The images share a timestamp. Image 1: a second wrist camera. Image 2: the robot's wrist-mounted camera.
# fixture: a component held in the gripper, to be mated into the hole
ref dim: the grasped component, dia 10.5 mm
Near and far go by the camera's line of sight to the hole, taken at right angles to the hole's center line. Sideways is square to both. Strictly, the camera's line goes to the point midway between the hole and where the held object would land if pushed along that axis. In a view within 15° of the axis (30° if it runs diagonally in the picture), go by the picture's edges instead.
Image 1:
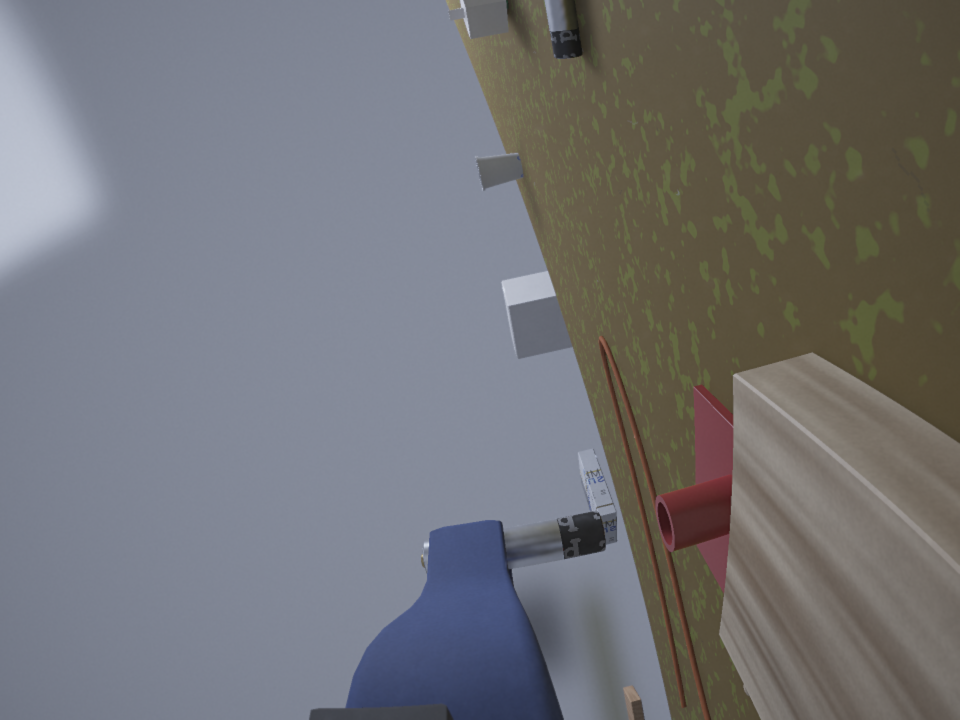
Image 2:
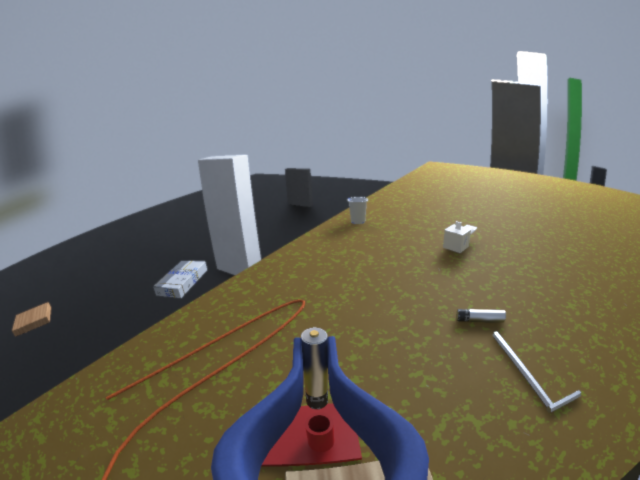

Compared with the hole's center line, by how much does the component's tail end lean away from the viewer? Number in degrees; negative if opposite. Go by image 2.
0.0
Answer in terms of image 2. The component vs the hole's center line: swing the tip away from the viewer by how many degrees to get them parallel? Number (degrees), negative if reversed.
0.0
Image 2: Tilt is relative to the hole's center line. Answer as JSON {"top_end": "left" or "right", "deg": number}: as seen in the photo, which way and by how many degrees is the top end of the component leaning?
{"top_end": "right", "deg": 2.2}
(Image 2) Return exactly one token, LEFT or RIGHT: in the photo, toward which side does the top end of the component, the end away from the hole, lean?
RIGHT
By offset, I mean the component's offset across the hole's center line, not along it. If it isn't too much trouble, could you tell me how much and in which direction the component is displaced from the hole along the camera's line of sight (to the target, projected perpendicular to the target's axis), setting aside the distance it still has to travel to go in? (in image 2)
3.4 mm away from the camera
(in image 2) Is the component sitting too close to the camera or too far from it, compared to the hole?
Too far
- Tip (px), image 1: [601, 530]
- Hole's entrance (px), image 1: [664, 523]
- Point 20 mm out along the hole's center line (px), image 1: [586, 544]
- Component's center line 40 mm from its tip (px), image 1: [442, 558]
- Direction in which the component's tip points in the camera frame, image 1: [0.98, -0.18, -0.03]
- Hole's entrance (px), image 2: [319, 423]
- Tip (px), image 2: [317, 401]
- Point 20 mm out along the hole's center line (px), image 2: [316, 401]
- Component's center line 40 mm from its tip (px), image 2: [314, 342]
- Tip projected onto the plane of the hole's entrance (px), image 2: [318, 418]
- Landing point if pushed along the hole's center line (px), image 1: [660, 515]
